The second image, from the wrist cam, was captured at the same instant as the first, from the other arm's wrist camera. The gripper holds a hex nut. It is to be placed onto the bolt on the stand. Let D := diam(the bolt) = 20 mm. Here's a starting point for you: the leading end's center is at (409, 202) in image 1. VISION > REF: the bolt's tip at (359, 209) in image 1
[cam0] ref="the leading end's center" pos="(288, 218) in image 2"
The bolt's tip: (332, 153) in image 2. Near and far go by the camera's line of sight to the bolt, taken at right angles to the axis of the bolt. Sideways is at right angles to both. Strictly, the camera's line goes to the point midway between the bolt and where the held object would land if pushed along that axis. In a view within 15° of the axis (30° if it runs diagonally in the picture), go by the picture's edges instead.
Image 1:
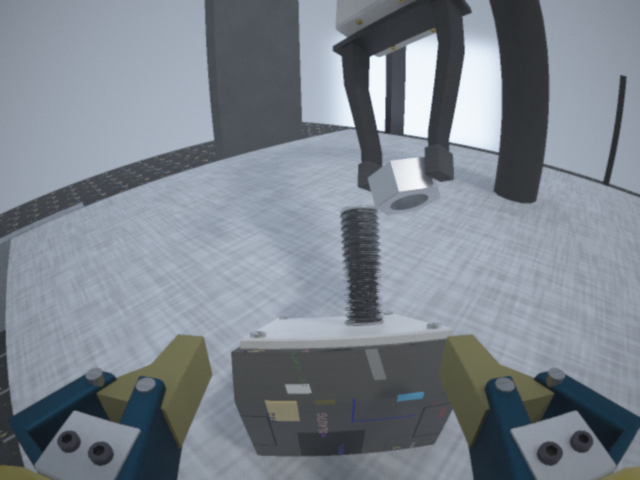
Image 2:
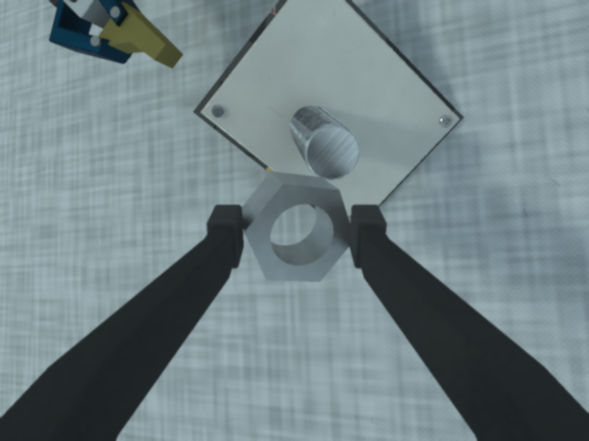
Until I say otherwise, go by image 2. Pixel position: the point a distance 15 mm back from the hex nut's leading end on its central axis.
(300, 233)
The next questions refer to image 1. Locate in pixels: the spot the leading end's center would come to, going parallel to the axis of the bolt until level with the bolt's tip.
(410, 209)
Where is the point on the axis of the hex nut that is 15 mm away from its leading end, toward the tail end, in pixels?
(402, 176)
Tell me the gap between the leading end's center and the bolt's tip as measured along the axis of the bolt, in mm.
4.0 mm
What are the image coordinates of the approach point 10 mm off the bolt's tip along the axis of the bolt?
(357, 190)
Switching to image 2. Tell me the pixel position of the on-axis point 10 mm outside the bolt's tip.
(338, 160)
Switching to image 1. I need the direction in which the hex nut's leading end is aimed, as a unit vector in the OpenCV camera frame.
[0.18, 0.95, -0.27]
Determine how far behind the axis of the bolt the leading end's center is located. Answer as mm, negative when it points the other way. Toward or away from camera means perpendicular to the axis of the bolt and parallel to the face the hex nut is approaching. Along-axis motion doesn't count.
8.0
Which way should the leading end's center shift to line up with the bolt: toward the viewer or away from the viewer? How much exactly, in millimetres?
toward, 8.0 mm
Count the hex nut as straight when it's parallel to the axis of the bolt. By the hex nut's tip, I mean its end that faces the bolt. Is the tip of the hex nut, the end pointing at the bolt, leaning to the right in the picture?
Yes
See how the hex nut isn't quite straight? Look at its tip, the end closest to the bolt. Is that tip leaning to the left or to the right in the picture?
Right
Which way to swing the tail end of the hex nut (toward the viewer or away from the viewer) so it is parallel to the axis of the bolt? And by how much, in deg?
toward, 5°
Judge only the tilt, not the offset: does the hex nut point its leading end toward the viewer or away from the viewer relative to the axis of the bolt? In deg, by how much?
toward, 5°
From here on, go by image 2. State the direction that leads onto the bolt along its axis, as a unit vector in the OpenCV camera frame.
[-0.11, -0.36, 0.93]
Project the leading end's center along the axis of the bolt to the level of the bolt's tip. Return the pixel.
(287, 214)
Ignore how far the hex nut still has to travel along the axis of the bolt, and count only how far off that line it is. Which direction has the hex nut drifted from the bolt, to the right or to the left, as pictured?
It has drifted to the left.
